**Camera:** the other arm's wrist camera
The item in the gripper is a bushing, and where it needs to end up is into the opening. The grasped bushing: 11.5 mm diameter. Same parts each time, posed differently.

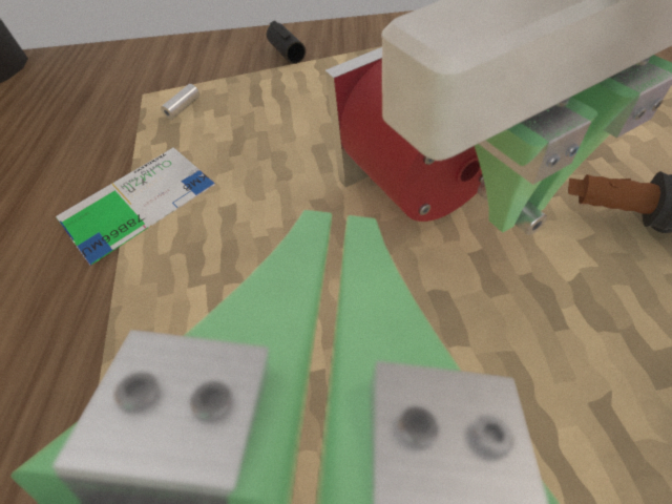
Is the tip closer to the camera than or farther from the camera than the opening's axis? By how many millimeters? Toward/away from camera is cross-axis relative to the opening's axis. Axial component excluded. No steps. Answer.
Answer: 0.0 mm
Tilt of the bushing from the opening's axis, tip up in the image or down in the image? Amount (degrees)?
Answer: 0.0°
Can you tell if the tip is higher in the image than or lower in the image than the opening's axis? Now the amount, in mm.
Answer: 0.0 mm
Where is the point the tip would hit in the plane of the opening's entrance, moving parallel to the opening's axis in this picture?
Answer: (470, 171)

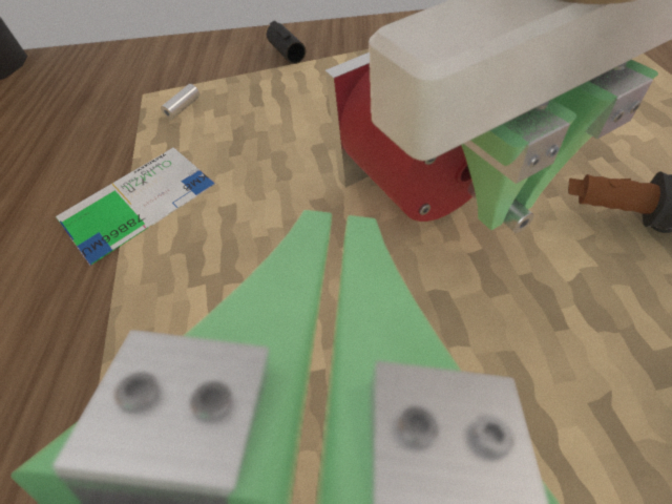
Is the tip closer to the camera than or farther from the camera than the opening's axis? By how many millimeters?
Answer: Farther, 3.0 mm
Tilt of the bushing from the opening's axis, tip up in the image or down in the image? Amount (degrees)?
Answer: 0.0°
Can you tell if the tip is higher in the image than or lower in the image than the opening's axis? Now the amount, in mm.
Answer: Lower, 2.7 mm
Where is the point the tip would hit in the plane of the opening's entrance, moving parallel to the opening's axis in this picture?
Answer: (468, 177)

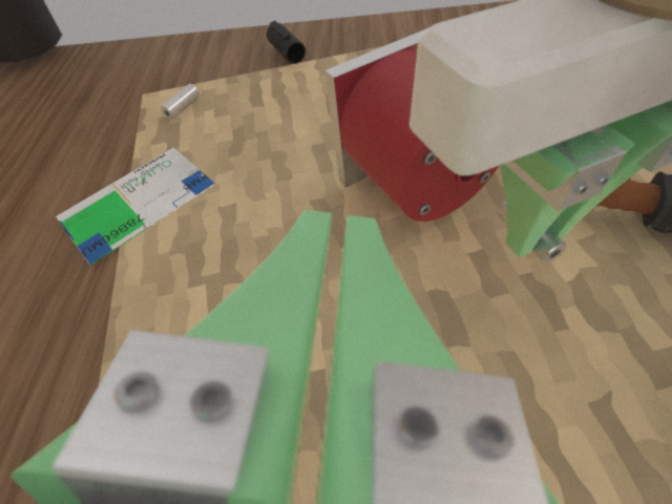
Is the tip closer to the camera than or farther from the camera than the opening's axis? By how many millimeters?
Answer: Farther, 2.5 mm
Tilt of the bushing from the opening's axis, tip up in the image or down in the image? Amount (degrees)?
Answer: Up, 4.1°
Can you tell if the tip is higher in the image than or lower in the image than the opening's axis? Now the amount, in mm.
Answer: Lower, 1.9 mm
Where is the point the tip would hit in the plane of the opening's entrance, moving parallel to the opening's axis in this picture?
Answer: (469, 175)
